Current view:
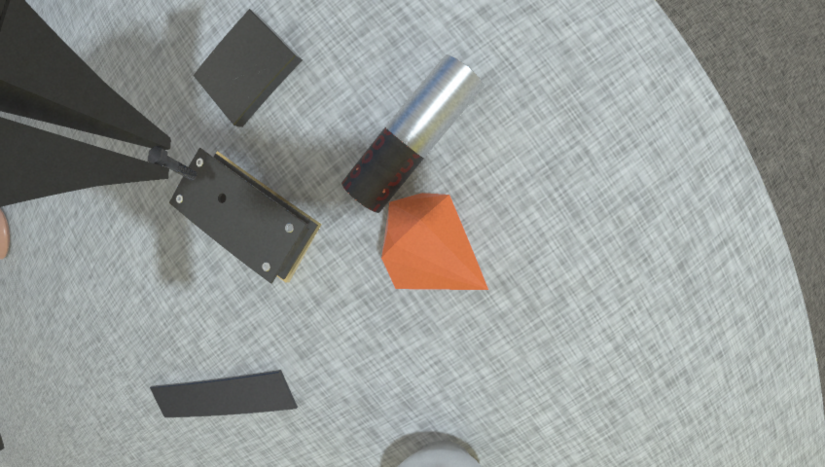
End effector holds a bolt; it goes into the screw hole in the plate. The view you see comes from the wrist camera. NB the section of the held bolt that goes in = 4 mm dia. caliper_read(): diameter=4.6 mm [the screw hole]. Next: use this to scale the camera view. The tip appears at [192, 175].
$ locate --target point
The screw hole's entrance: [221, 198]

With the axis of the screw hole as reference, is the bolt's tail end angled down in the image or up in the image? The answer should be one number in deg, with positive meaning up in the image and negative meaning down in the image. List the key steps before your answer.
Tip at [192, 175]
20 mm back along its center line: [165, 160]
If it were straight, that would be at [162, 168]
The difference has a component of 7.8 px up in the image
At about 2.93 px/mm, that's 7.8 / 2.93 = 2.7 mm
Its tail end leans asin(2.7 / 20) = 8° that way, so its tip points down in the image
Answer: 8
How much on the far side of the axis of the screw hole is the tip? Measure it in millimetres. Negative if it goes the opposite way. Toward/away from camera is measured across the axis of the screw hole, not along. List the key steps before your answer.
Tip at [192, 175], screw hole at [221, 198]
Gap along the axis ≈ 30.9 mm
Pushed straight in, it lands at [228, 184]
Its miss has a component of 3.9 px towards the camera
Scale that way ≈ 1.85 px/mm
Offset = 3.9 / 1.85 = 2.1 mm
Answer: -2.1
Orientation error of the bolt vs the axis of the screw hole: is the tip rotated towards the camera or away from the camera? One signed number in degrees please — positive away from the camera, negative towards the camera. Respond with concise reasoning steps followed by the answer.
Tip at [192, 175]
20 mm back along its center line: [165, 160]
If it were straight, that would be at [162, 168]
The difference has a component of 0.4 px towards the camera
At about 2.14 px/mm, that's 0.4 / 2.14 = 0.2 mm
Its tail end leans asin(0.2 / 20) = 1° that way, so its tip points away from the camera
Answer: 1
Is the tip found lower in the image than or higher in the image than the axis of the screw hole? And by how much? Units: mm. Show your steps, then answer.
Tip at [192, 175], screw hole at [221, 198]
Gap along the axis ≈ 30.9 mm
Pushed straight in, it lands at [228, 184]
Its miss has a component of 14.9 px up in the image
Scale that way ≈ 2.2 px/mm
Offset = 14.9 / 2.2 = 6.8 mm
Answer: Higher, 6.8 mm
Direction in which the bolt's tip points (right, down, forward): [0.00, 0.14, 0.99]
